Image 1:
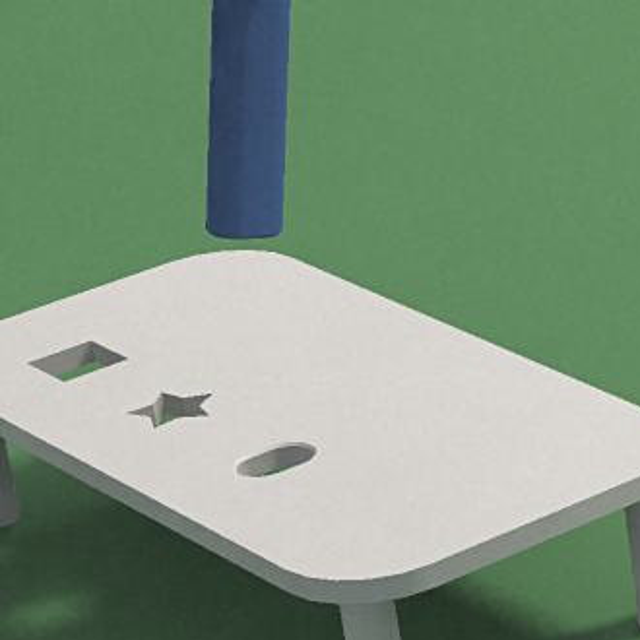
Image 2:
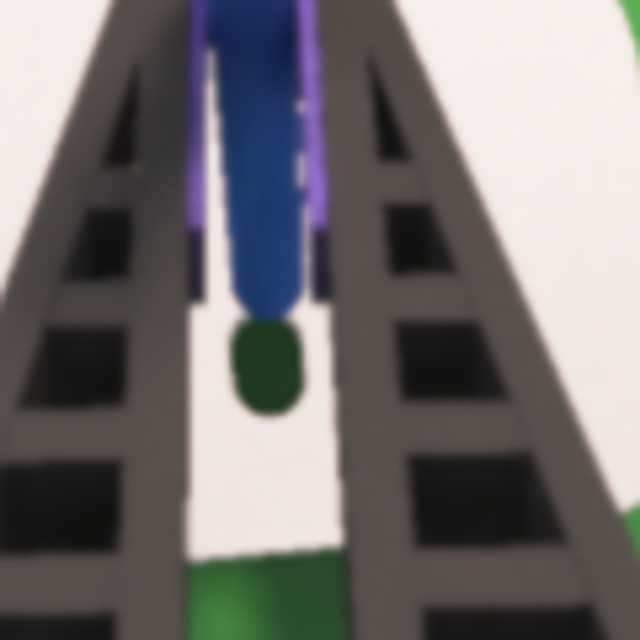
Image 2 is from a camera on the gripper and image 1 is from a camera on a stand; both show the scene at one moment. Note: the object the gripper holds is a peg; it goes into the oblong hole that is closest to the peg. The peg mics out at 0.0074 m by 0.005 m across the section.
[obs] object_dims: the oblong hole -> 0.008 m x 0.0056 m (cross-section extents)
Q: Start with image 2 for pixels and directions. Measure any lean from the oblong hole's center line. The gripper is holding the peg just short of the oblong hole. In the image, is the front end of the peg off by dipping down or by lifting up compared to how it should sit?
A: down
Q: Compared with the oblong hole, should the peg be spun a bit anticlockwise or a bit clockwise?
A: anticlockwise
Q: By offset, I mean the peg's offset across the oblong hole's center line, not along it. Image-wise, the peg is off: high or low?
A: High
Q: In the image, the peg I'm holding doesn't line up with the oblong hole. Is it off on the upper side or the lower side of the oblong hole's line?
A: upper
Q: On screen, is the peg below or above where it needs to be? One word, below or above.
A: above
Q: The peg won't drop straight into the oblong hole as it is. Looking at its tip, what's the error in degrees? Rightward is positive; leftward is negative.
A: +2°
